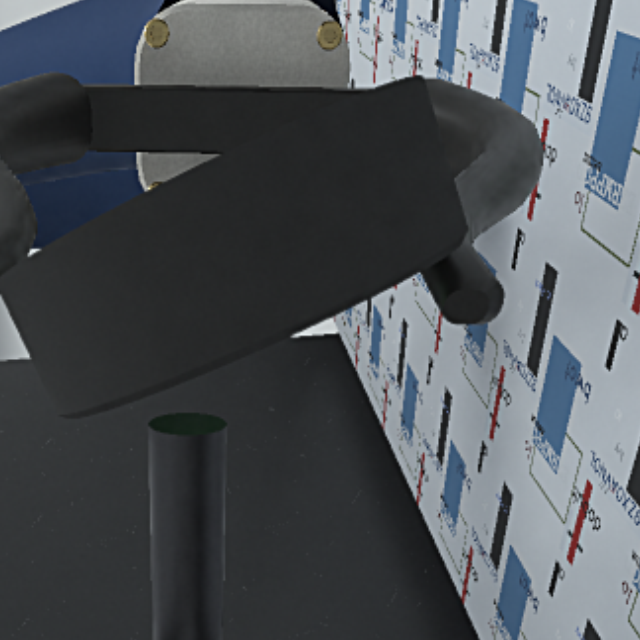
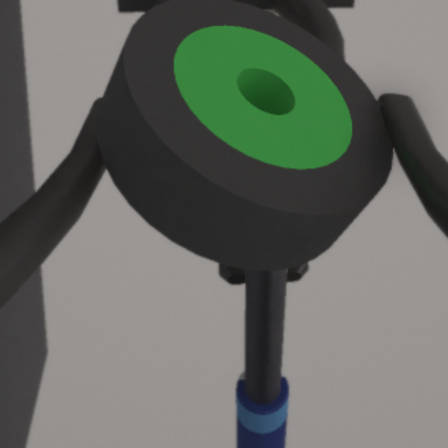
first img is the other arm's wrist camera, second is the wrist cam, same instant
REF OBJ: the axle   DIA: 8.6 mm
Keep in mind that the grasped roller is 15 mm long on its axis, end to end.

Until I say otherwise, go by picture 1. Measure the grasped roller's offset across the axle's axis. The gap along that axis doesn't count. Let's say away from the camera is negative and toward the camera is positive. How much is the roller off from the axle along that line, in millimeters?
-3 mm
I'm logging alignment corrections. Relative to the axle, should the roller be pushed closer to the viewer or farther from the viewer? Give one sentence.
It should be pushed closer to the viewer.
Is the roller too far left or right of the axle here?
right
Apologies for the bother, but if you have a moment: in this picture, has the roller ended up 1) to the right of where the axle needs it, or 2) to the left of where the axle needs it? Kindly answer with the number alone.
1
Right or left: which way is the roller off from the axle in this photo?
It's off to the right.
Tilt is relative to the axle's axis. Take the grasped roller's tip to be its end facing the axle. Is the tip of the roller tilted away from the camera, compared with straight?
No
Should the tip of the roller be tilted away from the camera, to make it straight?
Yes
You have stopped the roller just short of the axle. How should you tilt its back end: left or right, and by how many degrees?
Right, 24°
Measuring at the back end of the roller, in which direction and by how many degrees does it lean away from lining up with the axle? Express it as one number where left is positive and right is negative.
+24°
